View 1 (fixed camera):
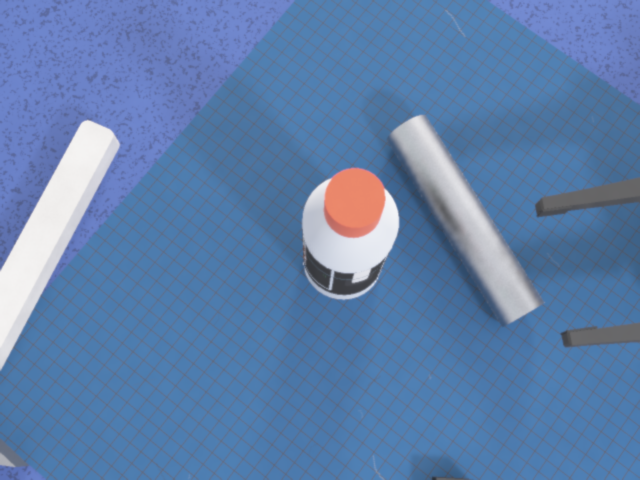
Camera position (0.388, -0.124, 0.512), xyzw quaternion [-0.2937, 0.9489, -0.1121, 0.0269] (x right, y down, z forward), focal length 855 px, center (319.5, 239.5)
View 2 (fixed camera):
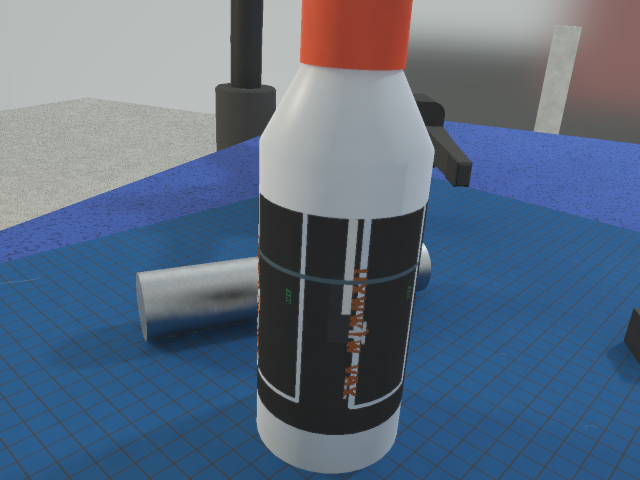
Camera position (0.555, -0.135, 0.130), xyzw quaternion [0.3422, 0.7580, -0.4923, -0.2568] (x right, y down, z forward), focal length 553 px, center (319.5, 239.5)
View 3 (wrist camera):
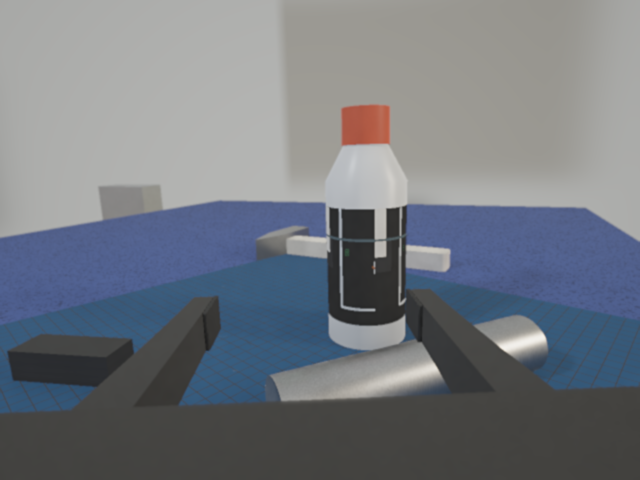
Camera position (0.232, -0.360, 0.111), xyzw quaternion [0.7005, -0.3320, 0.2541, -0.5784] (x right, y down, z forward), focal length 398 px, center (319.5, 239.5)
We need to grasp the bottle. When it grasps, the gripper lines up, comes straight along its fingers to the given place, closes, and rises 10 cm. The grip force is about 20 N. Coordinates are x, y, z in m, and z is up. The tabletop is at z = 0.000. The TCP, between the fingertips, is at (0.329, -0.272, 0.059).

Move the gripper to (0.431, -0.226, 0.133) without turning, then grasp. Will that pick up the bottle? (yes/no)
yes
